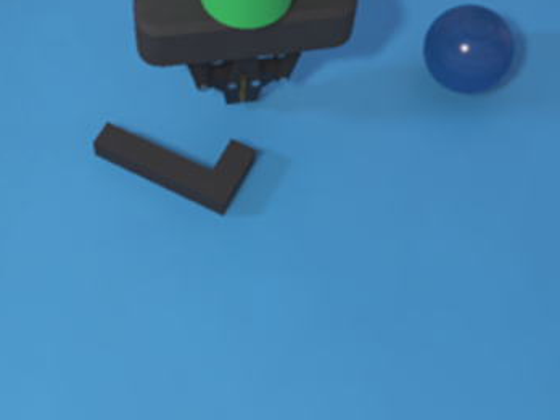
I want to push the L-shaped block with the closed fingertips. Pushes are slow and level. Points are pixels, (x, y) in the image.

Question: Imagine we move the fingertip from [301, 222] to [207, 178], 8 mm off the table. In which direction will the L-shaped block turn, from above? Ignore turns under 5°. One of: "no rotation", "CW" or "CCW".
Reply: no rotation
